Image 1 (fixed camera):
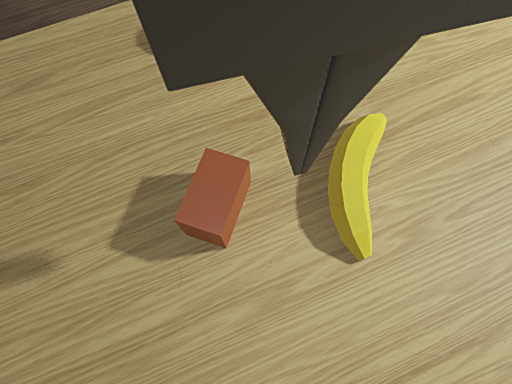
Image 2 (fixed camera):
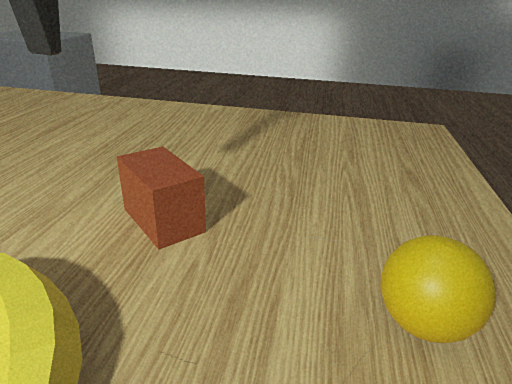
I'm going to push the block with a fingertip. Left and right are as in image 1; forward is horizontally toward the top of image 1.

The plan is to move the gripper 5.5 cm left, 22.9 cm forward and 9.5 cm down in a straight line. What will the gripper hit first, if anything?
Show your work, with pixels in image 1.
Path of the gripper's tip: (296, 162) to (225, 5)
Height above the table: 13.3 cm to 3.8 cm
After 22.5 cm, a finger hits the ball at (224, 8).
Answer: The ball
